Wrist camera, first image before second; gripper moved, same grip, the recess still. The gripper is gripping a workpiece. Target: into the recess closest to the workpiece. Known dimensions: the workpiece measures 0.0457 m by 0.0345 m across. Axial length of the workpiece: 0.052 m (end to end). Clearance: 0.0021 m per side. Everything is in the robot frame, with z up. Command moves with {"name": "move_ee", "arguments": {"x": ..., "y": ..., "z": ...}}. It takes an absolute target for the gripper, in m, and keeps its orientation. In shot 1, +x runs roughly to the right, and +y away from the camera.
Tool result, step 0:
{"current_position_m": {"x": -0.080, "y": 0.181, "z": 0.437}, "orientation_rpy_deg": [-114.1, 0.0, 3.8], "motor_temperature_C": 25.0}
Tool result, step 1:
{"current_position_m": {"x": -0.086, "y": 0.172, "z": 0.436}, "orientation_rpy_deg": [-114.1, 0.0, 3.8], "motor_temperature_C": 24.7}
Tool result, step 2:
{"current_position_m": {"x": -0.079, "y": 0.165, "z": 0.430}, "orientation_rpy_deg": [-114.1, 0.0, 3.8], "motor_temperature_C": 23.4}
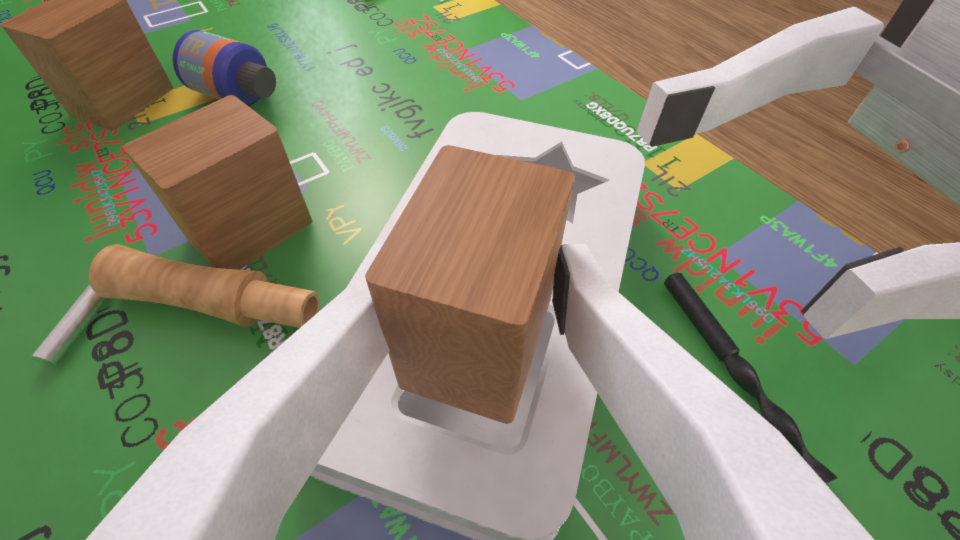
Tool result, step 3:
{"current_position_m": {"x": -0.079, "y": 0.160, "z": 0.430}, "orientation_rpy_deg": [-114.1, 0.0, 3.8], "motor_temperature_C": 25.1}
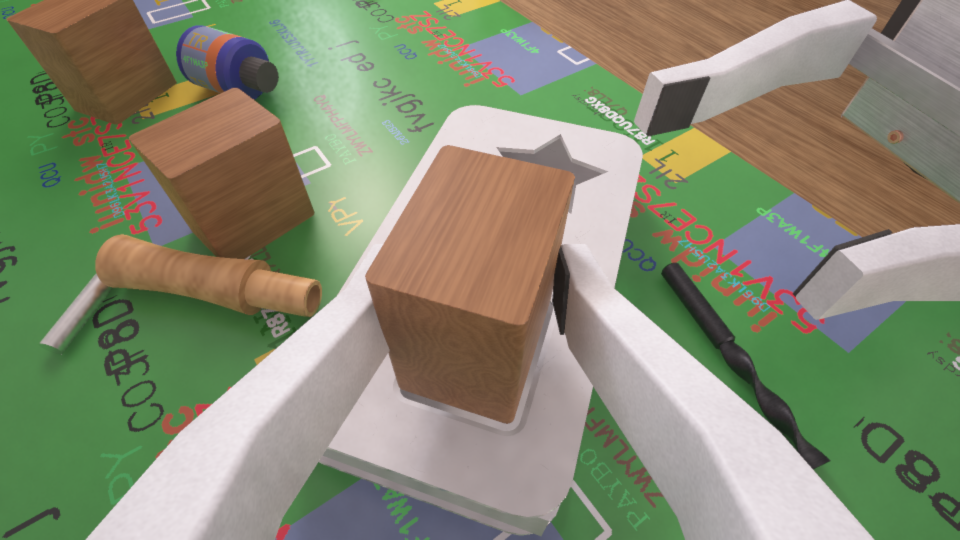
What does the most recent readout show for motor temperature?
25.1 C
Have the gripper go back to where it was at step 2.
{"name": "move_ee", "arguments": {"x": -0.079, "y": 0.165, "z": 0.430}}
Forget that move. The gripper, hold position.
{"name": "move_ee", "arguments": {"x": -0.079, "y": 0.160, "z": 0.430}}
